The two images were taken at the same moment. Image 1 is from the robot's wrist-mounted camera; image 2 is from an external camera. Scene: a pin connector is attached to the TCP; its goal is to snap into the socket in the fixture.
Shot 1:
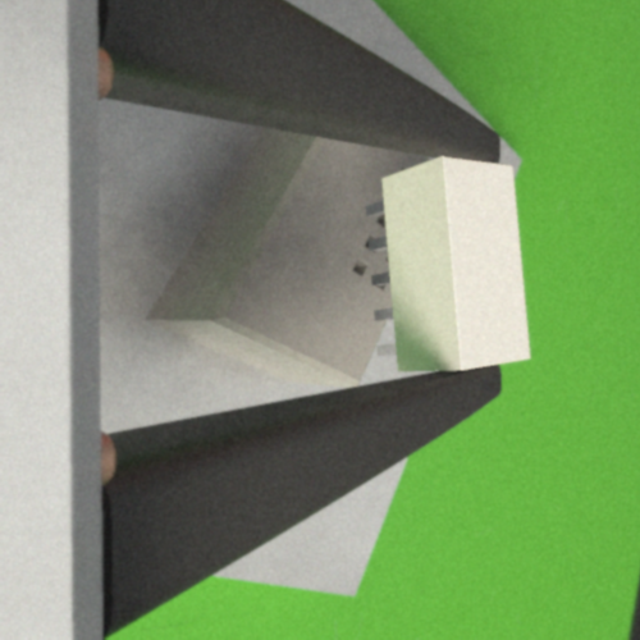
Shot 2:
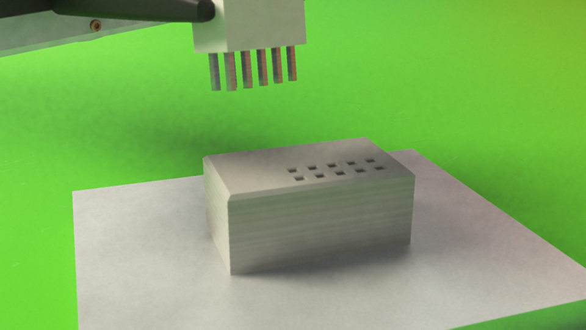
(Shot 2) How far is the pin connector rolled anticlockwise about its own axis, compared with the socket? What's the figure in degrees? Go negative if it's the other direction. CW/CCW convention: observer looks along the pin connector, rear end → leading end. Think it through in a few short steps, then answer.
Across its leading end, its midline runs from (221, 91) to (287, 80)
Matched to the socket, that would run from (210, 90) to (299, 81)
So it's rolled about 30° anticlockwise
Answer: +30

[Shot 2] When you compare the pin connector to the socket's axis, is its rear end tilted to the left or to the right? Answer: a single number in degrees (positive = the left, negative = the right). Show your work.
Leading end at (255, 85)
30 mm back along its center line: (249, 2)
If it were straight, that would be at (254, 2)
The difference has a component of 6.0 px to the left
At about 2.81 px/mm, that's 6.0 / 2.81 = 2.1 mm
Its rear end leans asin(2.1 / 30) = 4° that way, so its leading end points to the right
Answer: +4

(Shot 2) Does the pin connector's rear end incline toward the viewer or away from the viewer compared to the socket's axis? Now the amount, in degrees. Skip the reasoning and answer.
10° away

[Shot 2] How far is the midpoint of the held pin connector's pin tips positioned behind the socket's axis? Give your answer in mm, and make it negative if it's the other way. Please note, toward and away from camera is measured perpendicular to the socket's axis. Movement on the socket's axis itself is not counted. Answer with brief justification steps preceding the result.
Shot 2: leading end at (255, 85), socket at (336, 168)
Shot 1: leading end at (392, 279), socket at (394, 227)
Let g be the gap along the axis, d the offset away from shot 2's camera, and s the offset to the right in shot 2
s ≈ -30.3 mm
In shot 2 it looks 29.8 mm out along the axis: 0.93 g + 0.38 d + 0.03 s = 29.8
In shot 1 it looks 12.2 mm across the axis (down is positive): -0.83 d - 0.56 s = 12.2
Solving: g = 30.7 mm, d = 5.7 mm
Answer: +5.7

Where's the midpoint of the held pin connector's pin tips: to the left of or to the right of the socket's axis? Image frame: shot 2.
left

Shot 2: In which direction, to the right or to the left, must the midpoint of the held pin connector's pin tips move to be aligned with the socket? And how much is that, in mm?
30.3 mm right
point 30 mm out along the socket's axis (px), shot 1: (471, 220)
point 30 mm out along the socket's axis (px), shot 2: (338, 91)
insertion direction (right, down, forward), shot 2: [0.00, 0.93, 0.37]
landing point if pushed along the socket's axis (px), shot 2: (257, 162)
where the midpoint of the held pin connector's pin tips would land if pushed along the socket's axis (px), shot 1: (310, 282)

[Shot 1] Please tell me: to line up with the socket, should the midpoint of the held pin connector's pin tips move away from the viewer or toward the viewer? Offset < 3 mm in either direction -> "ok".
away

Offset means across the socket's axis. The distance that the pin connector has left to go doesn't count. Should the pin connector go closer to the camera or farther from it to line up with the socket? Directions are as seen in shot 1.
Farther
